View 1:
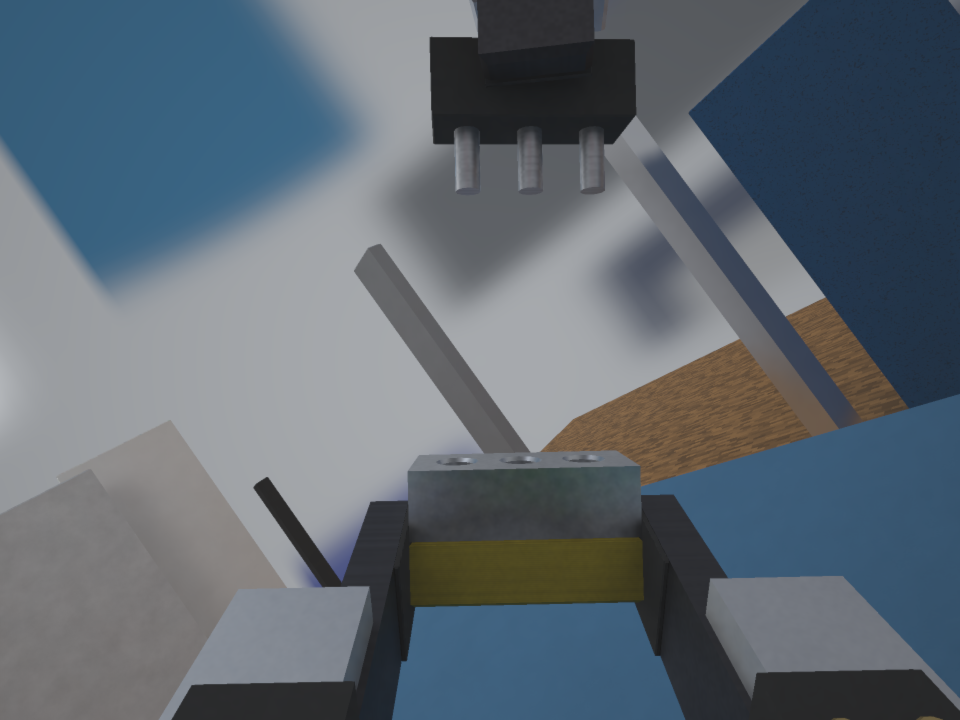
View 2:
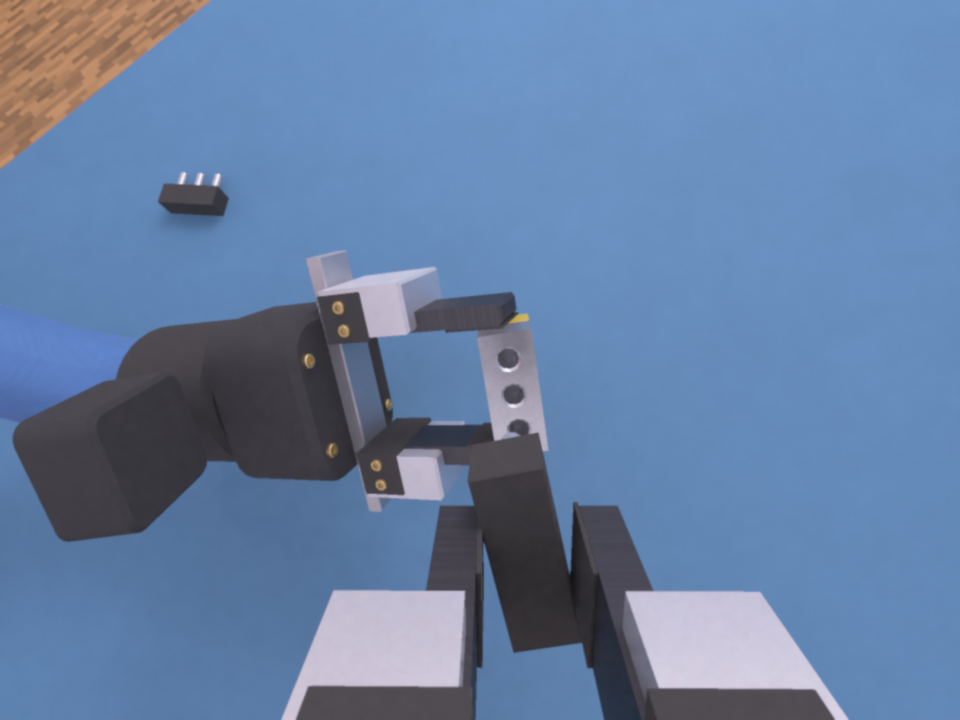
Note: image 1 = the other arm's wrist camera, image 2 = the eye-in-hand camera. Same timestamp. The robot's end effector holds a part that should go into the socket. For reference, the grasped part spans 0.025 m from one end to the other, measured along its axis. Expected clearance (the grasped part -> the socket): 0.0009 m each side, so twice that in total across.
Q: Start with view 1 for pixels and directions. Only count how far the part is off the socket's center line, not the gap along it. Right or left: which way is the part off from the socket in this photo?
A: It's off to the right.
